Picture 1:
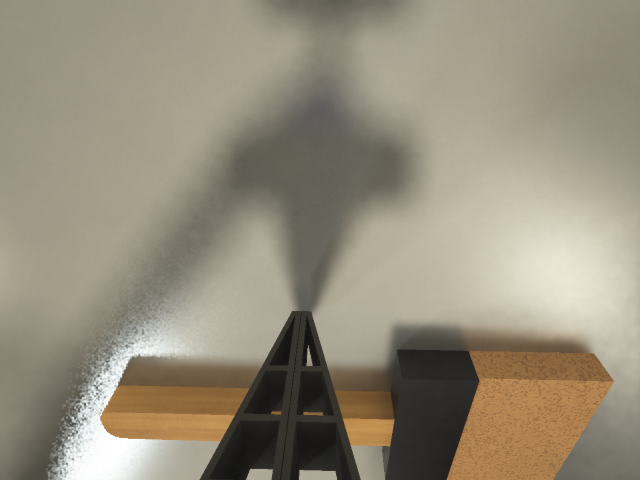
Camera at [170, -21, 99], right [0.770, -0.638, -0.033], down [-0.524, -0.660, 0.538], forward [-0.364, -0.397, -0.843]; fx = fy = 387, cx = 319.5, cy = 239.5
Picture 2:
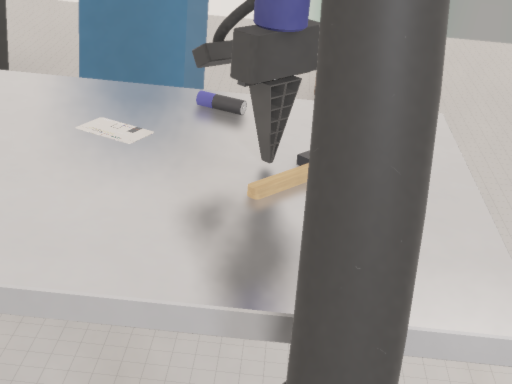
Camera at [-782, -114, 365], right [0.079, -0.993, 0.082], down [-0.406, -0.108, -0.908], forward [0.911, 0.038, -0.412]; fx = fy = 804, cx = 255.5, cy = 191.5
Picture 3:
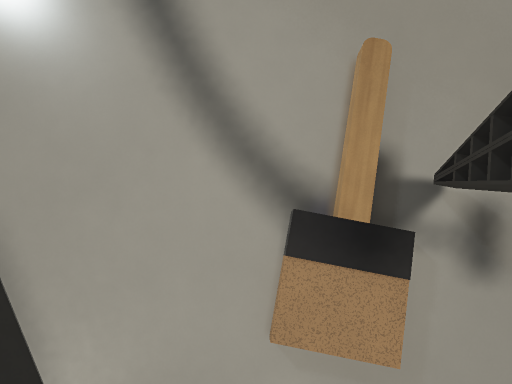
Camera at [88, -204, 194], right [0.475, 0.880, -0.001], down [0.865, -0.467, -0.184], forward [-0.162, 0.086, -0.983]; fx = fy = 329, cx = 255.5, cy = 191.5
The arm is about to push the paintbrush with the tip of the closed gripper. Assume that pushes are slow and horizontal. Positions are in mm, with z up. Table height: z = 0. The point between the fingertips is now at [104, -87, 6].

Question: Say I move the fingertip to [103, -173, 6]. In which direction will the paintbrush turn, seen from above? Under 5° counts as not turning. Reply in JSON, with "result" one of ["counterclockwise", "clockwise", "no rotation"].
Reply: {"result": "no rotation"}
